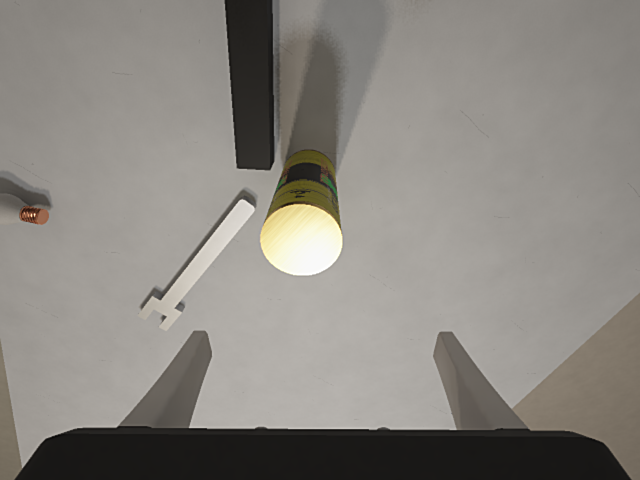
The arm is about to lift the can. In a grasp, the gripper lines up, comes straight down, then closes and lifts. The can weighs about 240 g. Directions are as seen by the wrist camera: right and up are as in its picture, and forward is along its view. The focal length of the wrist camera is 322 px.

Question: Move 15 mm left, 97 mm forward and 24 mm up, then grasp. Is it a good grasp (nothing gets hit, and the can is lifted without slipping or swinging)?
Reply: No

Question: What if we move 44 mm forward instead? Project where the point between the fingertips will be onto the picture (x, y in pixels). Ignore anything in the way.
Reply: (321, 319)

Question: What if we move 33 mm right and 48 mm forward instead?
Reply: (375, 318)
